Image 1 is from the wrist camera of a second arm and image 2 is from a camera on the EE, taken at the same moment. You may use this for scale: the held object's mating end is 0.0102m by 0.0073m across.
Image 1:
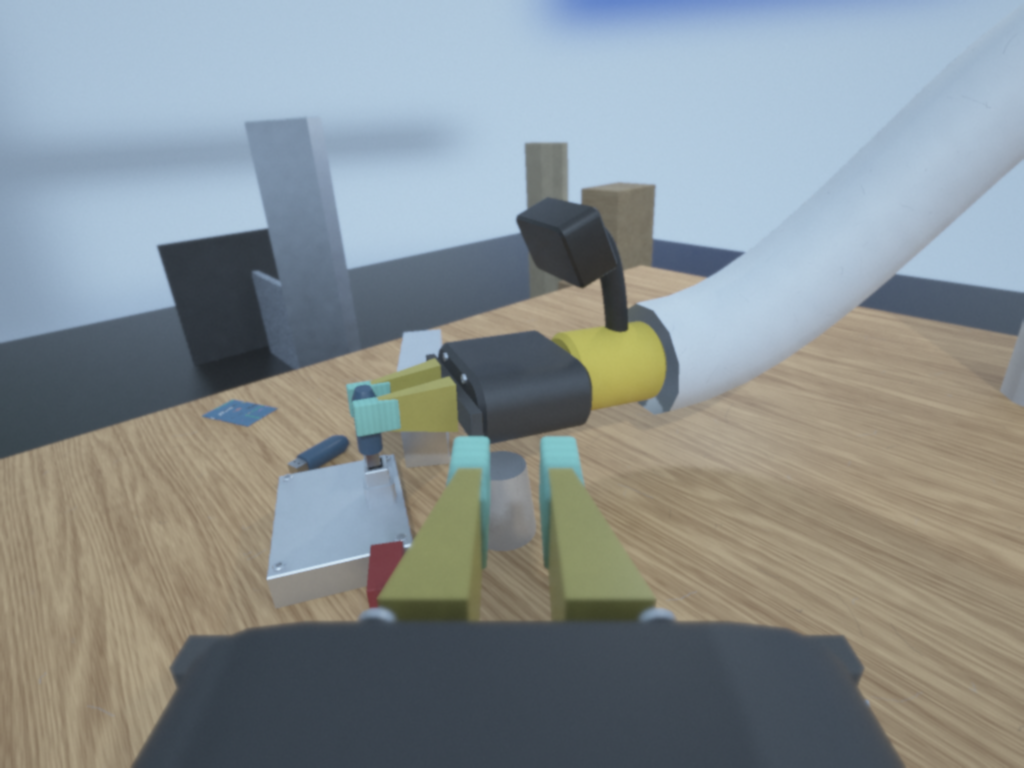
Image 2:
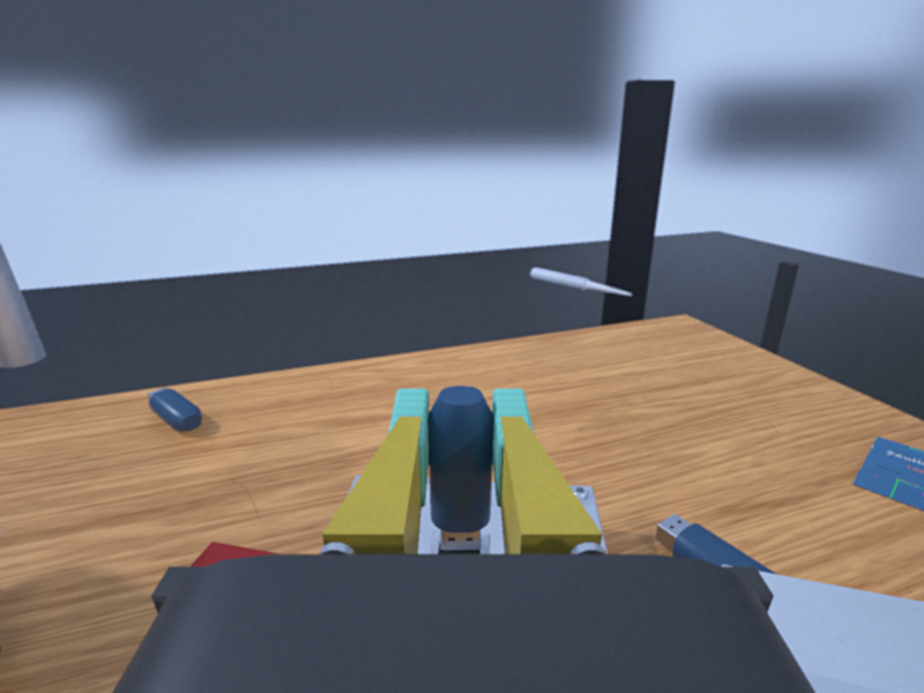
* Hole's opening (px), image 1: (375, 463)
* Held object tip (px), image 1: (372, 462)
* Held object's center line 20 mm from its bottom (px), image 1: (368, 429)
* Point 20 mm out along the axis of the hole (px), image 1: (369, 431)
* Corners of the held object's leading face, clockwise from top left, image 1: (363, 458), (377, 456), (380, 465), (366, 468)
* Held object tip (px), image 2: (460, 539)
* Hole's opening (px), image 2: (459, 547)
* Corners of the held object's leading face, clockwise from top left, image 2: (441, 528), (479, 528), (480, 550), (440, 550)
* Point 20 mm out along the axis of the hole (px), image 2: (458, 484)
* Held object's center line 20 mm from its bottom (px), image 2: (460, 478)
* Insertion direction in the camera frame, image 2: [0.01, 0.92, 0.38]
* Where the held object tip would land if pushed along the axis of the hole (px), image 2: (460, 543)
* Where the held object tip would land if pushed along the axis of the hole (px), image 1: (372, 464)
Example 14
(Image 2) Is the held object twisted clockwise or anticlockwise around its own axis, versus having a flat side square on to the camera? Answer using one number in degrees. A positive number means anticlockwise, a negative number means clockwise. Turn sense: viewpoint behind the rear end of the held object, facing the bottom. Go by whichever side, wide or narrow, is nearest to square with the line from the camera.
+0.4
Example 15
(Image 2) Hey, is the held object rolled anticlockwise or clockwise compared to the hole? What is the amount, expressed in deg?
Anticlockwise, 5.3°
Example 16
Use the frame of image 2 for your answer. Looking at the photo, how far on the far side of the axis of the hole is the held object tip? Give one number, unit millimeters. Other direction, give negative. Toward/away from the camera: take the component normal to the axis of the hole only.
+1.4
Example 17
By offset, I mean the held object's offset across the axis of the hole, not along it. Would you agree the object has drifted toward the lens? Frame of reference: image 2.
No
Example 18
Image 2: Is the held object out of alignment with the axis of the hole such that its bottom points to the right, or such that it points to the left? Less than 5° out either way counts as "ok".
ok
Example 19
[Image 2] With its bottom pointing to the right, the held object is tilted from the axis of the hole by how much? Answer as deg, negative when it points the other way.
-0.7
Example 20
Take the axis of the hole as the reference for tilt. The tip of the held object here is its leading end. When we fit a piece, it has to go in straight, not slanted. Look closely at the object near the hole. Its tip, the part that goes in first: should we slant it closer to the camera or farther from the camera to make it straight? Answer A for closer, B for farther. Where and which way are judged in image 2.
A
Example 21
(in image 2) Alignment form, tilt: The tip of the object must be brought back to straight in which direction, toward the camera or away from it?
The tip must be brought back 2.8° toward the camera.
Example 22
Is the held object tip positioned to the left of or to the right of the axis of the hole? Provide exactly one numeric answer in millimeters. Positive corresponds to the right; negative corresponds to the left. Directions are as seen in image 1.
-1.4
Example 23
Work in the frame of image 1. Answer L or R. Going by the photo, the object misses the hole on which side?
L
